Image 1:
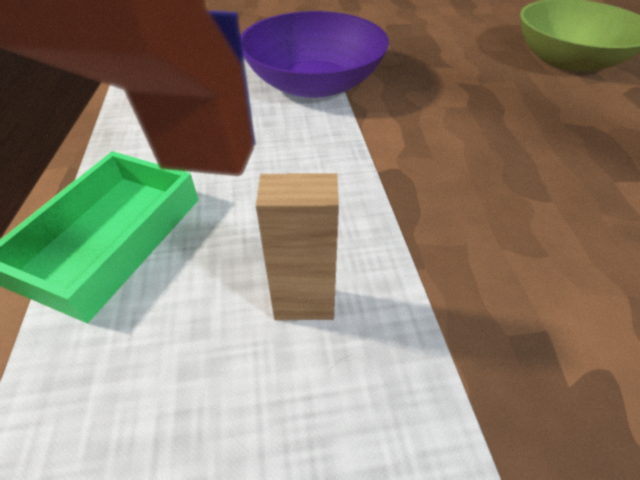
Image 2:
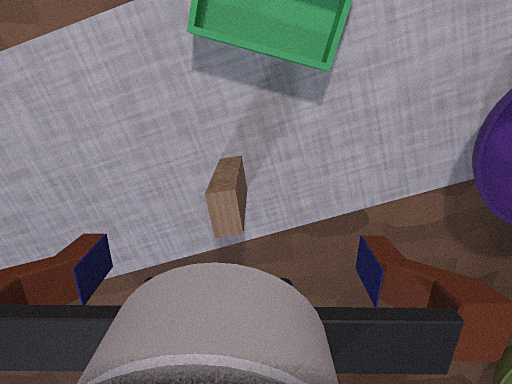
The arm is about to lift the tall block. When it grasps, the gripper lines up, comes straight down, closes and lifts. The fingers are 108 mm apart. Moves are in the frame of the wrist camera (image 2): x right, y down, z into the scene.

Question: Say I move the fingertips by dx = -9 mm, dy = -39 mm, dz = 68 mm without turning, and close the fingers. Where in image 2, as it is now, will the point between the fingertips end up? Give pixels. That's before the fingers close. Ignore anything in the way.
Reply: (227, 171)

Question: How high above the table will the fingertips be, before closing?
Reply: 51 mm

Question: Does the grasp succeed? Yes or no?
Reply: Yes

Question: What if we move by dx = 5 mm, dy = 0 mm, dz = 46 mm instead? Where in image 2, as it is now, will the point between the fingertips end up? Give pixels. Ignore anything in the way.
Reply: (247, 236)

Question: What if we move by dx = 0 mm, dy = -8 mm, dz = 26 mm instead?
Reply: (237, 226)

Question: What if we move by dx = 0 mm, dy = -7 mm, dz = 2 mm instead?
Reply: (234, 233)
